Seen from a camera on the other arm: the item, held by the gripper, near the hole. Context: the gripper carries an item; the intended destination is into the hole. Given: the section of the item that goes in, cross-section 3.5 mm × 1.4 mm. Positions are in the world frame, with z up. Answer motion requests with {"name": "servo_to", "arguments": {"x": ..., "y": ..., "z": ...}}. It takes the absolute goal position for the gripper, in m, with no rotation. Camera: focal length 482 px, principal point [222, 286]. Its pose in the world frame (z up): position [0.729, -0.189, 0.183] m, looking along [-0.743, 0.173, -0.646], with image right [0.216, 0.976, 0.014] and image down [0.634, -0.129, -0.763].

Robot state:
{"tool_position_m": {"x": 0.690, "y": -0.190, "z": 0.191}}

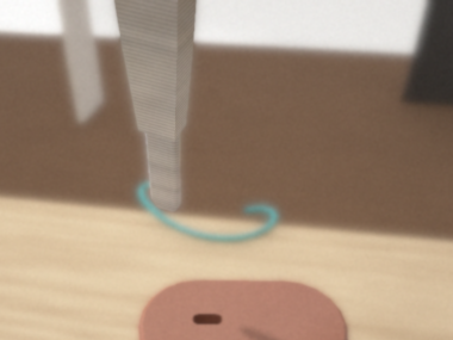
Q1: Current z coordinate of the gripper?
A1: 0.191
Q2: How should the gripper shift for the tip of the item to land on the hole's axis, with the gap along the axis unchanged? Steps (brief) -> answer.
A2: Now at {"x": 0.690, "y": -0.190, "z": 0.191}
Move by {"x": 0.006, "y": 0.004, "z": -0.001}
x: 0.690 + 0.006 = 0.696
y: -0.190 + 0.004 = -0.186
z: 0.191 - 0.001 = 0.190
So: {"name": "servo_to", "arguments": {"x": 0.696, "y": -0.186, "z": 0.190}}
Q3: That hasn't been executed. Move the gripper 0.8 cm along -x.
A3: {"name": "servo_to", "arguments": {"x": 0.682, "y": -0.190, "z": 0.191}}
